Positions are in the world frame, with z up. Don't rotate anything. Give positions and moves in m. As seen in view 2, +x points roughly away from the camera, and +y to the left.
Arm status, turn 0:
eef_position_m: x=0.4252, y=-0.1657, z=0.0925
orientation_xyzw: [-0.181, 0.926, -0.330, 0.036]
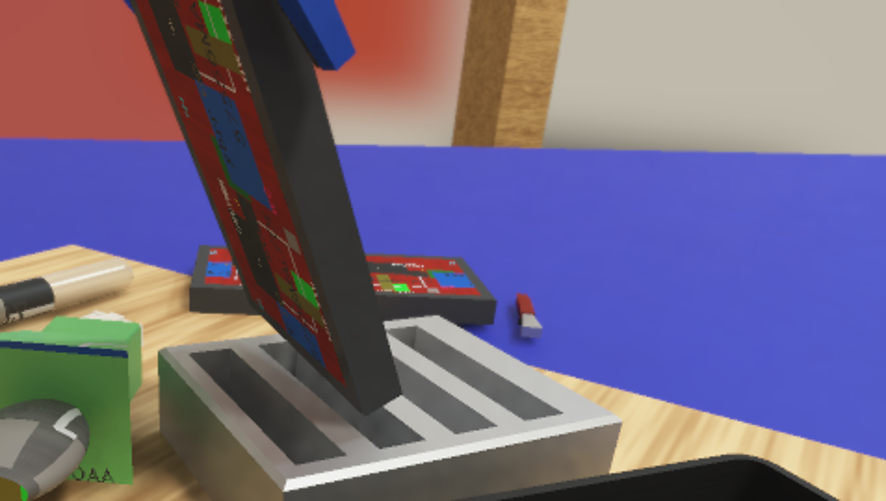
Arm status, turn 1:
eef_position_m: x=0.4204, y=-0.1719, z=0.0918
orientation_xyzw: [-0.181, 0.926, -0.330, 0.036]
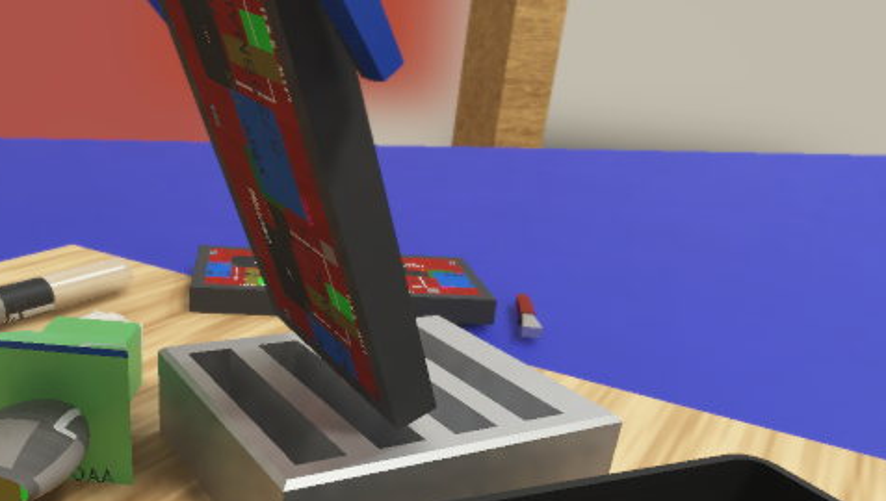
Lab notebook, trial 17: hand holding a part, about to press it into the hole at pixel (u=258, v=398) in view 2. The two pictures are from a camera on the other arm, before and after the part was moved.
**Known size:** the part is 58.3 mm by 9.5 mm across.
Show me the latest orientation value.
[-0.181, 0.926, -0.330, 0.036]
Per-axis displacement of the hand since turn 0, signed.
x=-0.0048, y=-0.0062, z=-0.0007
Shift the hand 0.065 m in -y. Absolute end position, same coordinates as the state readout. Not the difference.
x=0.4204, y=-0.2369, z=0.0918
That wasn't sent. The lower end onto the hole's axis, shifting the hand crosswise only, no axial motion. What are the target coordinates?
x=0.4119, y=-0.1512, z=0.0918
